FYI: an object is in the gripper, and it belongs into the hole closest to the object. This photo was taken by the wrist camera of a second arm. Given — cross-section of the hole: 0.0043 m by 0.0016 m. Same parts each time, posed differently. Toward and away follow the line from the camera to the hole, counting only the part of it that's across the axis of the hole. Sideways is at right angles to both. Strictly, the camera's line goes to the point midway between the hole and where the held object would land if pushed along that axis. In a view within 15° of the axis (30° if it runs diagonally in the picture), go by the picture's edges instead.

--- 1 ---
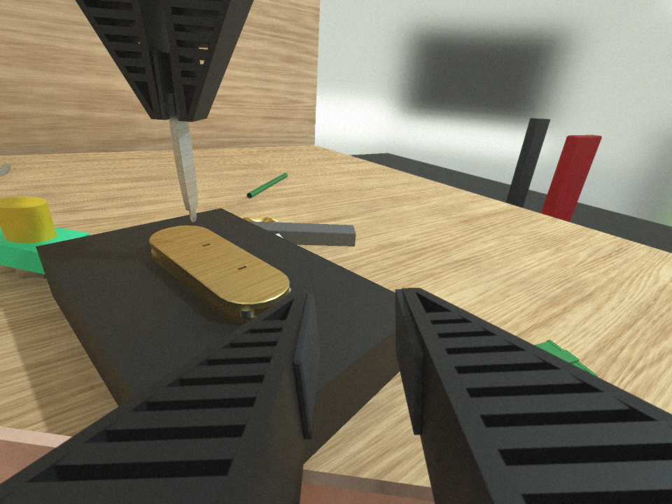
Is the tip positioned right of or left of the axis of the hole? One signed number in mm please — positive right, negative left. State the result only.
-4
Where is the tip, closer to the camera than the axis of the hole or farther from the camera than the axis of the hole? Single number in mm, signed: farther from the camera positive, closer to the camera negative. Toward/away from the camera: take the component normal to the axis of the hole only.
+3
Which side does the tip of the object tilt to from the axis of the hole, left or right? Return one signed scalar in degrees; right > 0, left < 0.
+1.6
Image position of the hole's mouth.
(206, 245)
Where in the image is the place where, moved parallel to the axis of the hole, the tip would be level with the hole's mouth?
(196, 243)

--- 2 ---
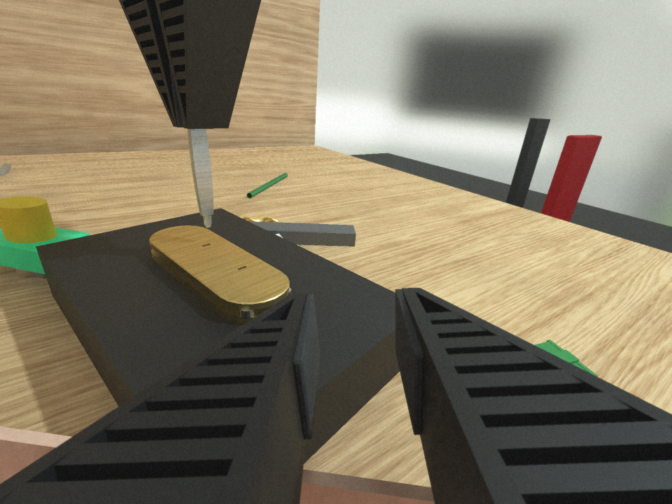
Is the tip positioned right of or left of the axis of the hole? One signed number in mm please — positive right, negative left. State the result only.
+2
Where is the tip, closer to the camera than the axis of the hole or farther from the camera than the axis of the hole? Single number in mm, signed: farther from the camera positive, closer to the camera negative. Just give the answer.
+2
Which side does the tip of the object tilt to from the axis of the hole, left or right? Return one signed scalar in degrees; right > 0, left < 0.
+0.8
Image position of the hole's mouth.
(206, 245)
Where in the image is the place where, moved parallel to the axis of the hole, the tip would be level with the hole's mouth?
(210, 242)

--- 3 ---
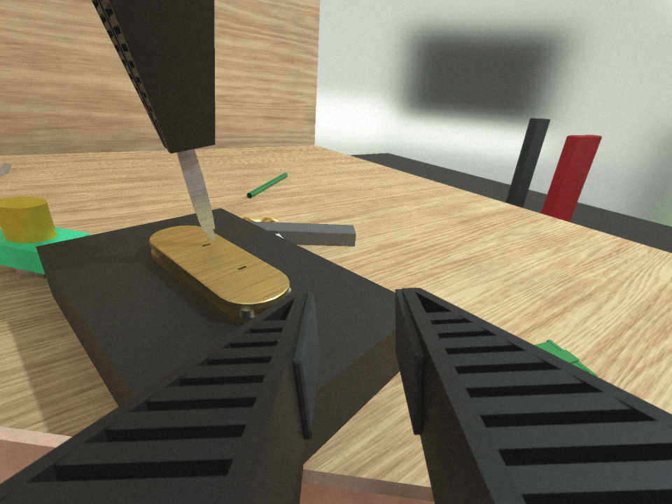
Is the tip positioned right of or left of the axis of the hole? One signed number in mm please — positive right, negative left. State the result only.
+3
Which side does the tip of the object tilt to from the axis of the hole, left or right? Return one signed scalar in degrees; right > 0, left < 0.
+9.3
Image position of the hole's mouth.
(206, 245)
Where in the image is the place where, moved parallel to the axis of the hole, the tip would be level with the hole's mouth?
(212, 245)

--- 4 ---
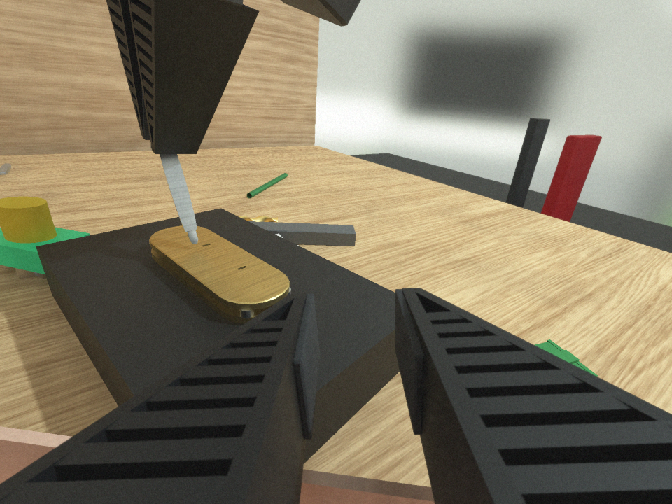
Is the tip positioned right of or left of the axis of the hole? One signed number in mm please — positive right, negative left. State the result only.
-5
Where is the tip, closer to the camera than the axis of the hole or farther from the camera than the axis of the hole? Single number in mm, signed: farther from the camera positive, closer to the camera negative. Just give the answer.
-4
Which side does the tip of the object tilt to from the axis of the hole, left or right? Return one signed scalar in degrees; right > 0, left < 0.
+9.6
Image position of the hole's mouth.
(206, 245)
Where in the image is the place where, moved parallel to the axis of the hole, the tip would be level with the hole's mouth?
(195, 249)

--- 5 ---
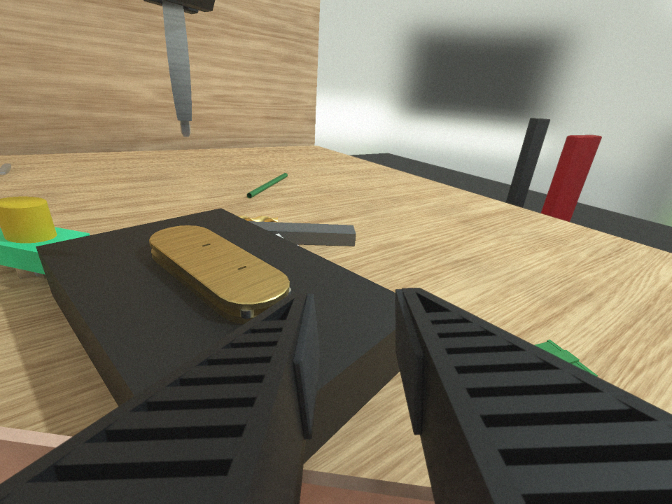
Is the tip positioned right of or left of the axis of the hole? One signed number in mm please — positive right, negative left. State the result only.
-3
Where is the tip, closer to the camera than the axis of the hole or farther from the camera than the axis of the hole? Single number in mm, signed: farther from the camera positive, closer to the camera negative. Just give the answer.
-1
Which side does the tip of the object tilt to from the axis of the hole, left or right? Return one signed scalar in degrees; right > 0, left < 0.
-0.8
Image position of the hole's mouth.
(206, 245)
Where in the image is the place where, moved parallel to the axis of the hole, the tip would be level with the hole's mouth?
(199, 247)

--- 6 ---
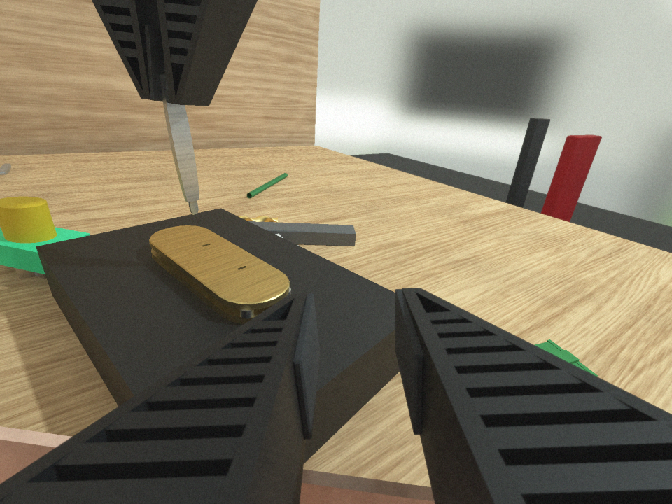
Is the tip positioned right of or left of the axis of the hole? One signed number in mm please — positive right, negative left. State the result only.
-3
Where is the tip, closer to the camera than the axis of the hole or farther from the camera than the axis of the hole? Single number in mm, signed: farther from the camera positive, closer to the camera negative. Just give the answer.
-6
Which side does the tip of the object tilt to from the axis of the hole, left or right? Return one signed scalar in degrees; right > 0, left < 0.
+3.7
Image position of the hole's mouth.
(206, 245)
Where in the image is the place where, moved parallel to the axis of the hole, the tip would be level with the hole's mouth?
(199, 251)

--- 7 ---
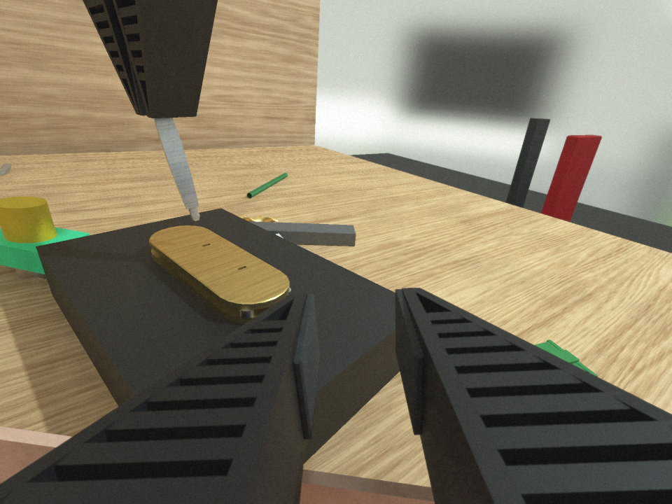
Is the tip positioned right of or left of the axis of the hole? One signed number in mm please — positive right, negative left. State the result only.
-3
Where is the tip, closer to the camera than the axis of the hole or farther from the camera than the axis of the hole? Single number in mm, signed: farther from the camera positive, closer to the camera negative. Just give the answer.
-1
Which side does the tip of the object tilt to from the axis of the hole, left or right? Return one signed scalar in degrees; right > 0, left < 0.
+10.8
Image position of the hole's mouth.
(206, 245)
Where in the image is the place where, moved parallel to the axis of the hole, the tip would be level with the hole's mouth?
(199, 246)

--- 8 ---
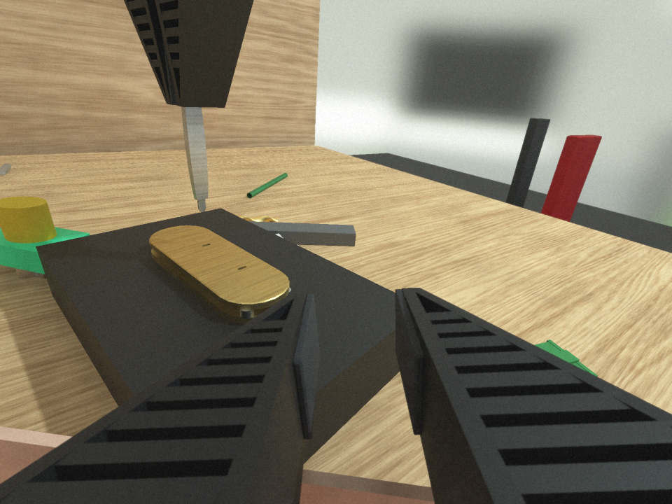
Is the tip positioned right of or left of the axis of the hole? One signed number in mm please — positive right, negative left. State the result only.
0
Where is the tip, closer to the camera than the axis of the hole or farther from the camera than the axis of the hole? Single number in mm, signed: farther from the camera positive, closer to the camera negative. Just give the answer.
0
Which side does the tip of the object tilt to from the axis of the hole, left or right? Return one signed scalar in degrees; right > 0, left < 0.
0.0
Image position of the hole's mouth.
(206, 245)
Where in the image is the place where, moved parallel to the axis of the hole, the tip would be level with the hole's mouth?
(206, 245)
